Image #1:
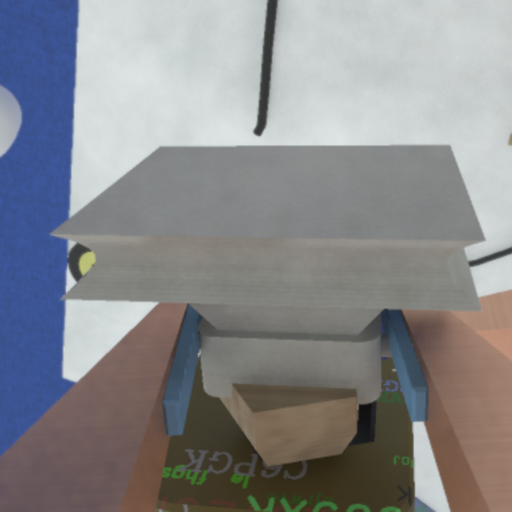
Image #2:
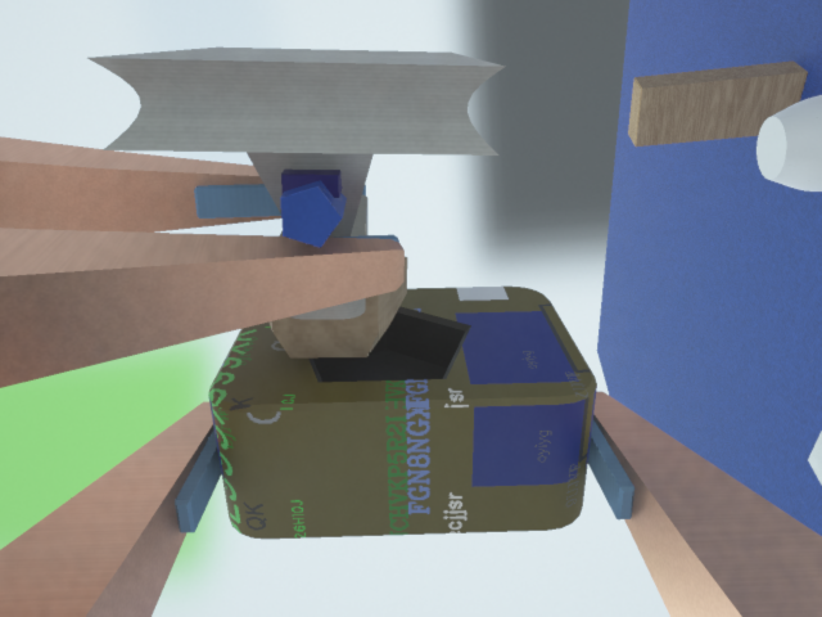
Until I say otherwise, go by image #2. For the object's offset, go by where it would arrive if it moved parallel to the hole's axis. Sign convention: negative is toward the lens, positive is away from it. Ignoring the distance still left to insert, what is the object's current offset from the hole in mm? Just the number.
1

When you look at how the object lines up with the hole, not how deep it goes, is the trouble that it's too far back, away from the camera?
Yes

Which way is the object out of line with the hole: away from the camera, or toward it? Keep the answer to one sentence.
It is out of line away from the camera.

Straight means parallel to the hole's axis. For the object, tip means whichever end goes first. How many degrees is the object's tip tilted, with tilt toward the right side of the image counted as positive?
-2°

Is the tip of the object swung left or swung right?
It's swung left.

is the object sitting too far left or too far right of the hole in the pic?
too far left

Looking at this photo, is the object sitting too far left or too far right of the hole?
It's sitting too far left.

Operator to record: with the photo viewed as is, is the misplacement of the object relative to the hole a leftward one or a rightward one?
Leftward
